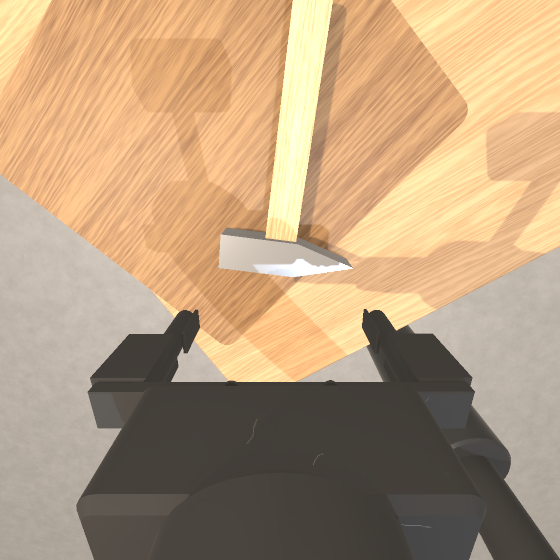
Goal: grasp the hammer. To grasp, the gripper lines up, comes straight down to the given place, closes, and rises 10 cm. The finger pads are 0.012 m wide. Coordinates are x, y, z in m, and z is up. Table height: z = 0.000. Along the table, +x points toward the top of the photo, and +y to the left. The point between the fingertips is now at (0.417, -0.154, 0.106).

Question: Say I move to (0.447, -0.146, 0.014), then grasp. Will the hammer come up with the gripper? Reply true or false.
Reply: true

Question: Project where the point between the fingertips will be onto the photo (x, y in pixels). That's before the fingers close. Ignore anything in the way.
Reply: (271, 232)

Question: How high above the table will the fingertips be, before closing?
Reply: 0.014 m

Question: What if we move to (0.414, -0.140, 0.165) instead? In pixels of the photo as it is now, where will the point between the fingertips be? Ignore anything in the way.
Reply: (245, 396)

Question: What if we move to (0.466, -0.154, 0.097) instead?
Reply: (280, 230)
